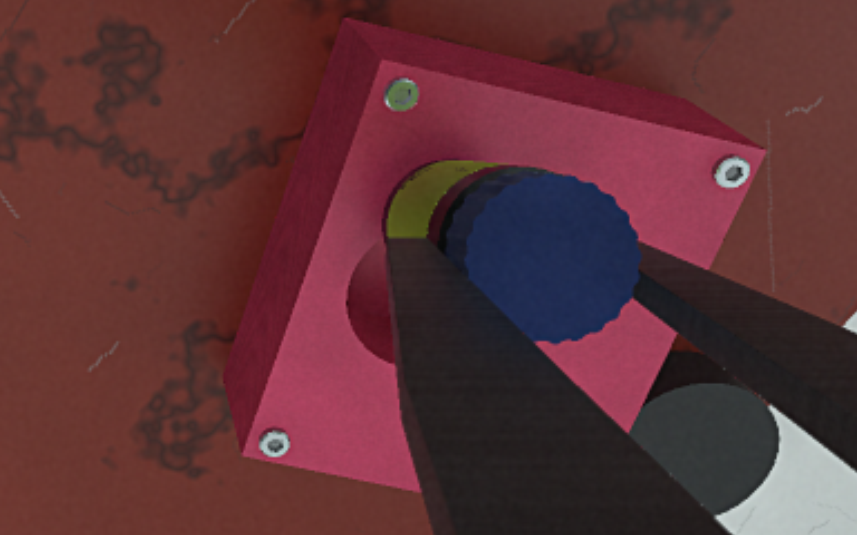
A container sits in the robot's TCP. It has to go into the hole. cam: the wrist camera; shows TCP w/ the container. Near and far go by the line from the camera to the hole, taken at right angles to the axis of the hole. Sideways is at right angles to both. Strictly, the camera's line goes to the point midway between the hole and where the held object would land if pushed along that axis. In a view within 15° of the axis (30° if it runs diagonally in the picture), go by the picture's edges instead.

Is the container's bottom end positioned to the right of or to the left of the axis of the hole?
Right
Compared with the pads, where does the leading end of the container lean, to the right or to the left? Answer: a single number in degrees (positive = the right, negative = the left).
5
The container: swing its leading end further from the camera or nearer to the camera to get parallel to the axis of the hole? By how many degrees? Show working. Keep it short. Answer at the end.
Leading end at (446, 224)
50 mm back along its center line: (524, 249)
If it were straight, that would be at (546, 358)
The difference has a component of 92.1 px nearer to the camera
At about 5.57 px/mm, that's 92.1 / 5.57 = 16.5 mm
Its back end leans asin(16.5 / 50) = 19° that way, so its leading end points further from the camera
Final answer: Nearer, 19 degrees
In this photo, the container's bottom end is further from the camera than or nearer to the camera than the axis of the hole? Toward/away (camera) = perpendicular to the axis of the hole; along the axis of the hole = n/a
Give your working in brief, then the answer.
Leading end at (446, 224), hole at (431, 295)
Gap along the axis ≈ 4.0 mm
Pushed straight in, it lands at (440, 216)
Its miss has a component of 63.4 px nearer to the camera
Scale that way ≈ 4.39 px/mm
Offset = 63.4 / 4.39 = 14.4 mm
Final answer: Nearer
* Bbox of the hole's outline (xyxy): [346, 218, 517, 368]
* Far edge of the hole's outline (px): (473, 355)
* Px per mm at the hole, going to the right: 5.0
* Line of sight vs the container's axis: 14 degrees
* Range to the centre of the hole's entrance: 25.3 cm
